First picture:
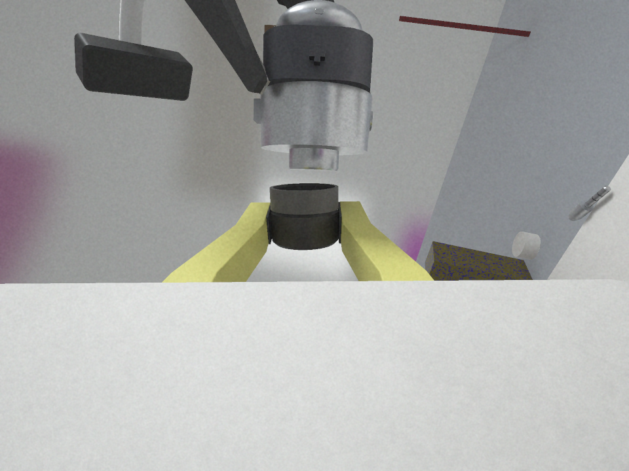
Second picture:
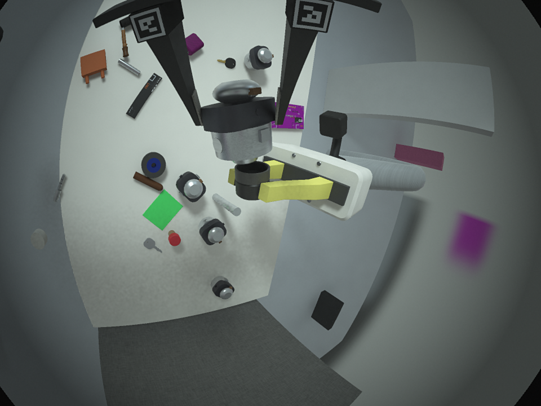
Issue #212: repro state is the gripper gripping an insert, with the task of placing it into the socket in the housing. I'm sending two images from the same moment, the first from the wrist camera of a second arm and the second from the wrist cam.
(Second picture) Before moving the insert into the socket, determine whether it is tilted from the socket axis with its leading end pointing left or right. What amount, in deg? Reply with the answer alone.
6 degrees right

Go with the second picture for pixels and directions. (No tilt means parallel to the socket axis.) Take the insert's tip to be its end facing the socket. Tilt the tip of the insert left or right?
Left
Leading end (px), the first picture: (313, 170)
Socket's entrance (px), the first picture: (304, 186)
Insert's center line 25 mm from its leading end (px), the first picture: (315, 109)
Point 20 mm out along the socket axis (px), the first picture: (302, 137)
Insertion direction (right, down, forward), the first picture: [0.02, 0.97, 0.25]
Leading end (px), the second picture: (245, 159)
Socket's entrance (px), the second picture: (252, 166)
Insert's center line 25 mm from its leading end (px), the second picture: (241, 129)
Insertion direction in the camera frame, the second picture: [-0.02, 0.85, 0.52]
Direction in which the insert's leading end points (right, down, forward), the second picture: [0.09, 0.83, 0.54]
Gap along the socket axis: 7 mm
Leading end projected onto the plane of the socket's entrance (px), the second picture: (245, 166)
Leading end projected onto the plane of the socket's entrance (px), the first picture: (313, 185)

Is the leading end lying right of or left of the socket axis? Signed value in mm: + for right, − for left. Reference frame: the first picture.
4

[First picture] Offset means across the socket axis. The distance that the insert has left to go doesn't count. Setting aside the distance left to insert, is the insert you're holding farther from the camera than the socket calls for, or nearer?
Farther

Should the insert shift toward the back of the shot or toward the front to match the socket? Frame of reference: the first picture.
Toward the front
